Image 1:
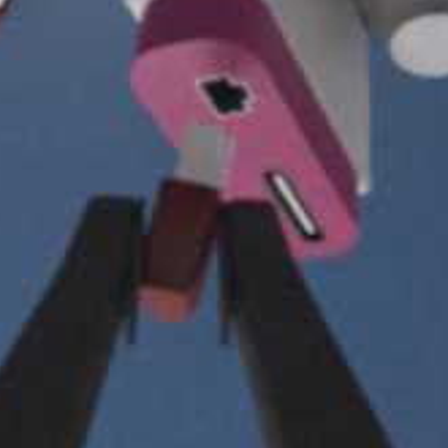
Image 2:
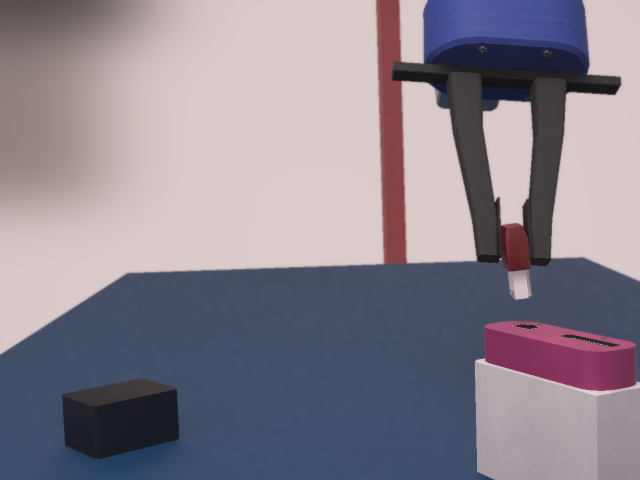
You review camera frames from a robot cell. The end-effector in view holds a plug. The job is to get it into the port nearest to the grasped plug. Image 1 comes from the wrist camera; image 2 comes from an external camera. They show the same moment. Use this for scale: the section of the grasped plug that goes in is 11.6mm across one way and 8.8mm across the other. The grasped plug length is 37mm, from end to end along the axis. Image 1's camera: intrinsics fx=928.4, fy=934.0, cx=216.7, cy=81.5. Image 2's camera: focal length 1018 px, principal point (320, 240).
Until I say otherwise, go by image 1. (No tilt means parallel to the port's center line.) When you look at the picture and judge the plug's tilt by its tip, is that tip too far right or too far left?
The tip is too far right.
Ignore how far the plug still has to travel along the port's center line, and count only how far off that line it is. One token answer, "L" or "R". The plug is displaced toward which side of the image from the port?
L
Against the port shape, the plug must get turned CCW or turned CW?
CCW
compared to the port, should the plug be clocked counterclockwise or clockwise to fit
counterclockwise
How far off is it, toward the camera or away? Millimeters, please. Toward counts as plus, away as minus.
+3.8 mm
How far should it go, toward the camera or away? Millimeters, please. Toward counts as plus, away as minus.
-3.8 mm
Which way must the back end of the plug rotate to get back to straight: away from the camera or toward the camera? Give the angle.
Toward the camera, 3°
